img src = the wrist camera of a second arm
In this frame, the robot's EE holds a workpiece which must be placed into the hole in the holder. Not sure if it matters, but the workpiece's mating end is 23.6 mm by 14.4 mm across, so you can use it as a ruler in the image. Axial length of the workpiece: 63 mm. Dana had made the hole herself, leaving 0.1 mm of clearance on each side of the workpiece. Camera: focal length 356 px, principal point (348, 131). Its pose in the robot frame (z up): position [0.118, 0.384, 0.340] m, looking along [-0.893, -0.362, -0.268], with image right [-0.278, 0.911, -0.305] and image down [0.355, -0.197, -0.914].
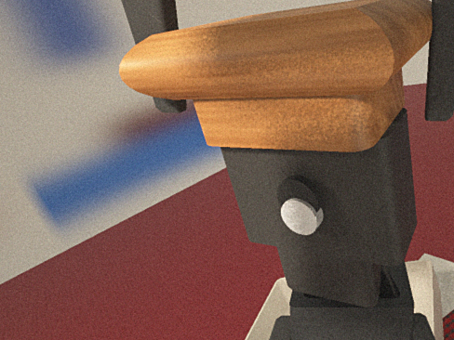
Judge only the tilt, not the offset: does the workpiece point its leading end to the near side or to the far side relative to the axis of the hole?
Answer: far side

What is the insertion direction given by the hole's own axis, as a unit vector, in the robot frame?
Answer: [0.09, -0.29, -0.95]

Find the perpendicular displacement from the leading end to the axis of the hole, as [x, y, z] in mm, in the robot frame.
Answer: [-4.4, 1.5, -0.9]

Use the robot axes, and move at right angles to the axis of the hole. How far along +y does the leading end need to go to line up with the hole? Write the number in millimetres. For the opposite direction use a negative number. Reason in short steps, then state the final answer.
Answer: Move right ≈ 2.9 mm, along [-0.28, 0.91, -0.31]
Move to the far side ≈ 3.8 mm, along [-0.96, -0.30, 0.00]
y: 2.9 × 0.91 + 3.8 × -0.3 = 1.5 mm
So: 1.5

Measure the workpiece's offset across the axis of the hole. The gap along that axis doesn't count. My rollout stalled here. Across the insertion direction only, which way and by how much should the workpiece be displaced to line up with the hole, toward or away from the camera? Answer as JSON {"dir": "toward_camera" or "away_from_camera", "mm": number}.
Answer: {"dir": "away_from_camera", "mm": 3.8}

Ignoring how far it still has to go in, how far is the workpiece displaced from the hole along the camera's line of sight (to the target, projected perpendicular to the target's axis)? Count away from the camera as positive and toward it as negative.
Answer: -3.8 mm

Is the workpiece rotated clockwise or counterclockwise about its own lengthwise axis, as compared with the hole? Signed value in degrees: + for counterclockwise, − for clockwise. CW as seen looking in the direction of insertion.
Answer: -22

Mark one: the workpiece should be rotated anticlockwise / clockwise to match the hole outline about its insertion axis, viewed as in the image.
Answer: anticlockwise

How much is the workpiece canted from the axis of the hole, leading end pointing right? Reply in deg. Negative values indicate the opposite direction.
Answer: 9
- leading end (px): (340, 277)
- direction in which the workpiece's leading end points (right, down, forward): [0.15, 0.92, 0.37]
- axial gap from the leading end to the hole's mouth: 3.3 mm
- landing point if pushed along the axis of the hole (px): (340, 288)
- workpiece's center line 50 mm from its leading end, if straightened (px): (339, 75)
